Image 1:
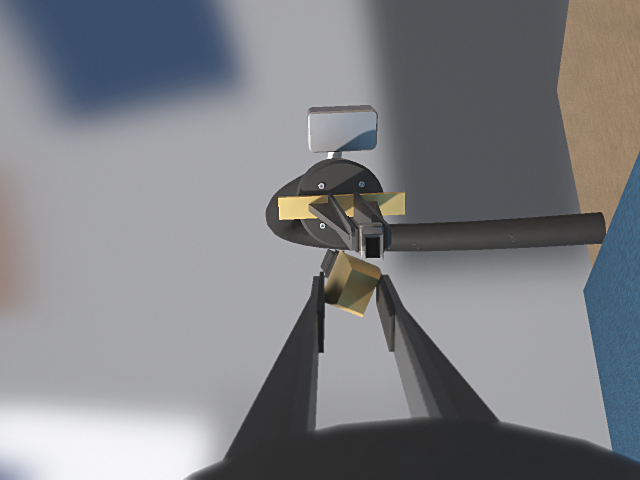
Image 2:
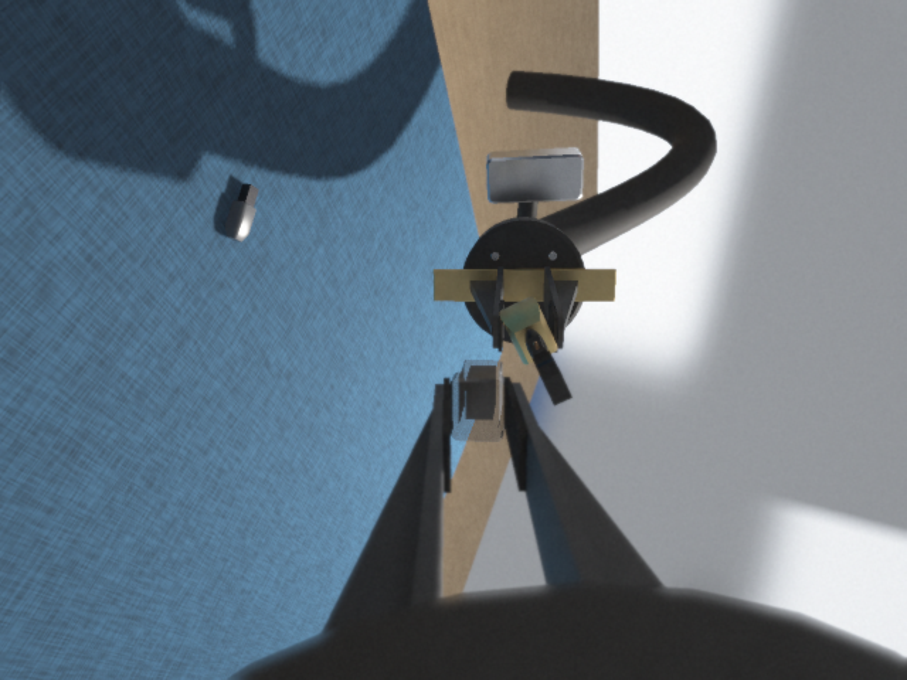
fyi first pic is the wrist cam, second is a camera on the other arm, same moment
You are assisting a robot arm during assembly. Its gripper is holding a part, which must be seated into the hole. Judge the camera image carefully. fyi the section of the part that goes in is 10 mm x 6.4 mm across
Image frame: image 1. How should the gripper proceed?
Swing the part's rear end 9.8 degrees left and 6.5 degrees down in the image, pivoting on its leading end. Roll it 24.9 degrees counterclockwise, as seen from its rear end. Move the part 2.27 cm right and 0.48 cm up in the image. Then guide it straight in.
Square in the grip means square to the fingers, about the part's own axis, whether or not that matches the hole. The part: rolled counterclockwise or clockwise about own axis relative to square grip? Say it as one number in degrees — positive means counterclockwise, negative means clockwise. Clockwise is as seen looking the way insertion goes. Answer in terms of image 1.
-24.6
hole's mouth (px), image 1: (372, 247)
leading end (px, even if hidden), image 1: (329, 259)
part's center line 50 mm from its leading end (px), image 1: (347, 279)
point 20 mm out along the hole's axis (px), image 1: (375, 258)
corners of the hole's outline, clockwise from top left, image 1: (365, 237), (380, 237), (380, 258), (365, 258)
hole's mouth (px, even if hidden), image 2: (483, 383)
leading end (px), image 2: (557, 389)
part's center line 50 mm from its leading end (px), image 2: (530, 335)
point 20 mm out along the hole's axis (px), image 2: (487, 364)
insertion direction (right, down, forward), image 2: [-0.12, 0.26, -0.96]
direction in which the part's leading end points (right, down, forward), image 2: [0.06, 0.36, -0.93]
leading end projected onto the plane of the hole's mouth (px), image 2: (558, 398)
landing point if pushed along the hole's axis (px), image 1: (330, 255)
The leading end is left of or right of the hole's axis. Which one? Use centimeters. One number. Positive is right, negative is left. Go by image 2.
+2.30
